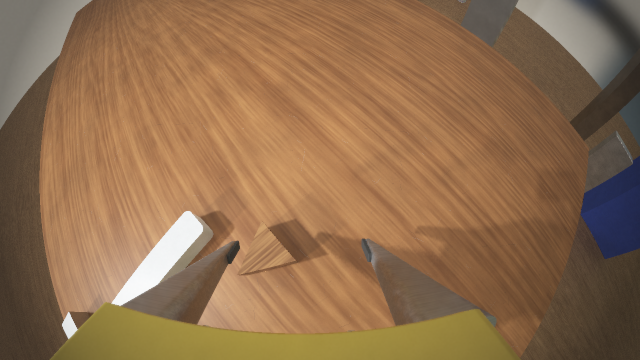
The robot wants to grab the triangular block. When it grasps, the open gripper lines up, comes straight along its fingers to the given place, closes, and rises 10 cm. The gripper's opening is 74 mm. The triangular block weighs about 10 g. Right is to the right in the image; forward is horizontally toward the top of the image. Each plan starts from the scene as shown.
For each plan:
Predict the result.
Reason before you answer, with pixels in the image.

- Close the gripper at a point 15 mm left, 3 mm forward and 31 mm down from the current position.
Open fingertips: (234, 245) and (333, 244)
Their height above the table: 17 mm
Way in: clear.
The fingers overlap it by 8 mm from their tips.
They meet a corner or a slope.
That's too steep for friction to hold.
Answer: It slips out of the fingers as they lift.

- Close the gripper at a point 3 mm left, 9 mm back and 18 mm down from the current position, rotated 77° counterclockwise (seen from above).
Open fingertips: (285, 314) and (307, 208)
Their height above the table: 31 mm
Way in: clear.
Between the pads: nothing. They close 8 mm short of it.
Answer: The fingers miss it, and close on air.
